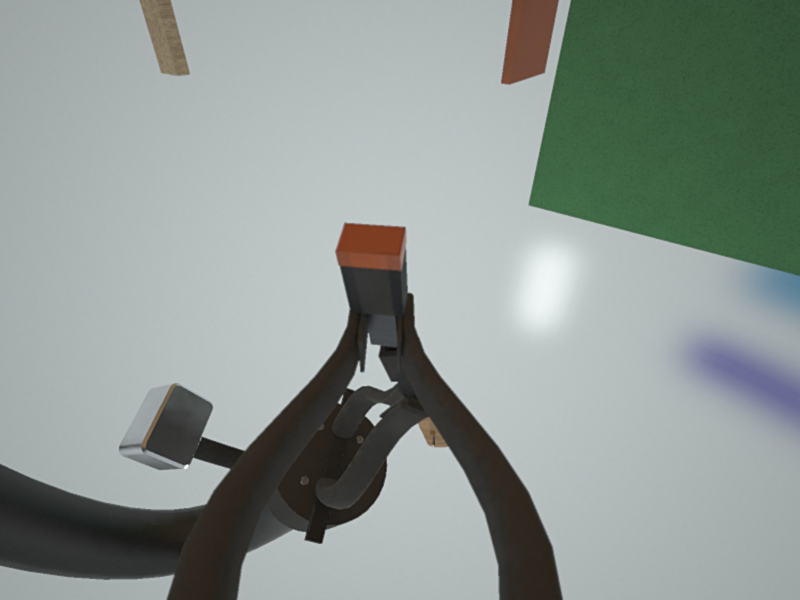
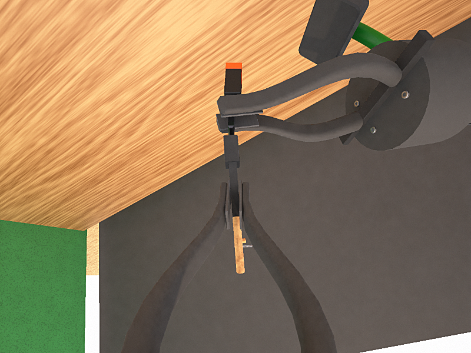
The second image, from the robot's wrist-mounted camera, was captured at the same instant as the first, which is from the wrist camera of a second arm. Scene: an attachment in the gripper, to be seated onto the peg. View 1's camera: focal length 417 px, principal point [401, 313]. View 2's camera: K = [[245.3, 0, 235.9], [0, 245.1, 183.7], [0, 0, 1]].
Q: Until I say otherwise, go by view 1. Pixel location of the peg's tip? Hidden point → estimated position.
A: [385, 342]
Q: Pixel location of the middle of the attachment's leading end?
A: [398, 346]
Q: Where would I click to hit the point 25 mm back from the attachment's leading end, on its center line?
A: [414, 384]
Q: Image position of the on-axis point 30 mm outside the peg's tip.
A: [390, 380]
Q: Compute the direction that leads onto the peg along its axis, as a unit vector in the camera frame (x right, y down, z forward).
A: [-0.04, -0.59, -0.81]
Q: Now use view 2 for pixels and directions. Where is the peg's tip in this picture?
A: [231, 132]
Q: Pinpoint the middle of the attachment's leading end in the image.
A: [230, 139]
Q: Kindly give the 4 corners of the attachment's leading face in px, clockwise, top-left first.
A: [223, 135], [237, 134], [237, 143], [224, 144]
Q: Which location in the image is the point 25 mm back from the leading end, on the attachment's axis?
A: [233, 178]
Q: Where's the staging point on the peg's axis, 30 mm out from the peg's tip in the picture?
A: [228, 175]
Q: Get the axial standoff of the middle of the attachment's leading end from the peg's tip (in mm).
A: 2
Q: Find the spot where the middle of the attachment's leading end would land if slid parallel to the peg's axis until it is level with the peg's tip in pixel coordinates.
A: [230, 136]
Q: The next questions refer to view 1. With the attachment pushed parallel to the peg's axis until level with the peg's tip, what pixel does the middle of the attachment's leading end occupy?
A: [398, 343]
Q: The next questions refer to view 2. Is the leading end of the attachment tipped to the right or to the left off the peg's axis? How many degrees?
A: 7° left
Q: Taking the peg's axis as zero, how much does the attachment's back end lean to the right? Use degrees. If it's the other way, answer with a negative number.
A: 7
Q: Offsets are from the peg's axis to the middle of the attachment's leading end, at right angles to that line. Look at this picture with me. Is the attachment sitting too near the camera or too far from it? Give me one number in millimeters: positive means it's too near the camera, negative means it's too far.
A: -5 mm
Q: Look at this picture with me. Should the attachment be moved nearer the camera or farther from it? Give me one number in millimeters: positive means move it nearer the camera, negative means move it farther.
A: +5 mm
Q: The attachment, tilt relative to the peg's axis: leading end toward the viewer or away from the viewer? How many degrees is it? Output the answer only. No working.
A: 13° toward
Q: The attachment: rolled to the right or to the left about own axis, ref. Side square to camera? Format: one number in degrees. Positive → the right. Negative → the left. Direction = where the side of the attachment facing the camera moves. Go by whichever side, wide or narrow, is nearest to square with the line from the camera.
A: 1
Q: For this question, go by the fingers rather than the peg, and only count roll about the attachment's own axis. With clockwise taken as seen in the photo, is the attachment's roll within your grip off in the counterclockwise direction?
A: No
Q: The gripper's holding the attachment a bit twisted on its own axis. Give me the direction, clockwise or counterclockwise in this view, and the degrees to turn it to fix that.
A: Counterclockwise, 3°
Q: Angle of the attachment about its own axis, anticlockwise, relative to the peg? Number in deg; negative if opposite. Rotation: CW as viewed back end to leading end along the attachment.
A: -1
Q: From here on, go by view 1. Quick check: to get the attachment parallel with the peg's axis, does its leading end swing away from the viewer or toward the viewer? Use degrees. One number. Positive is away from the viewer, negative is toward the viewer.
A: -9
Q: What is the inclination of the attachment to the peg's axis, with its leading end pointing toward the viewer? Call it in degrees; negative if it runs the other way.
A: -9
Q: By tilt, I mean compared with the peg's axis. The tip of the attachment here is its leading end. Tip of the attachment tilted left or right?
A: Left
